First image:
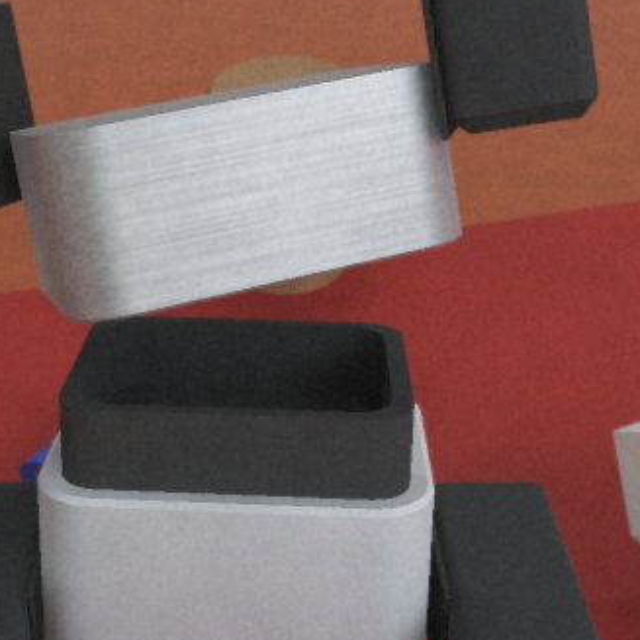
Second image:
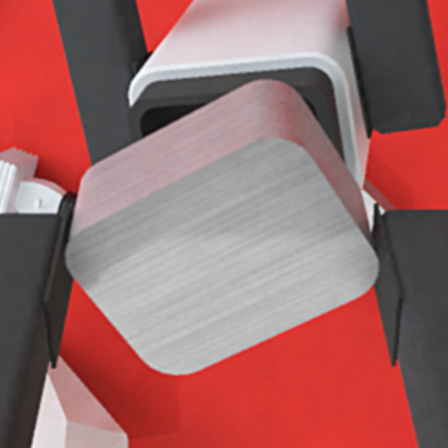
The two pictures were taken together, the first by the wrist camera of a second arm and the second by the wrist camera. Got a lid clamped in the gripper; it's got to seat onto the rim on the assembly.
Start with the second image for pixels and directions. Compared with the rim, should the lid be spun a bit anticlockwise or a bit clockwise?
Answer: clockwise
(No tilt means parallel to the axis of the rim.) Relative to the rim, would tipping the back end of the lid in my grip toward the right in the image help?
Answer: No
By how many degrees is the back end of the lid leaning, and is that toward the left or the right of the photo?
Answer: 13°, toward the right.
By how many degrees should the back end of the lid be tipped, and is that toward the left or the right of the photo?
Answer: 13°, toward the left.
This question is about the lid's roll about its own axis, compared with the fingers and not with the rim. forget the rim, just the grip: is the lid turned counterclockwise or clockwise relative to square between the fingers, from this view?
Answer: counterclockwise
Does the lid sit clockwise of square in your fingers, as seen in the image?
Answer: No
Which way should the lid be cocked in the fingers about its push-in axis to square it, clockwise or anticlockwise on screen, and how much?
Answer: clockwise, 31°
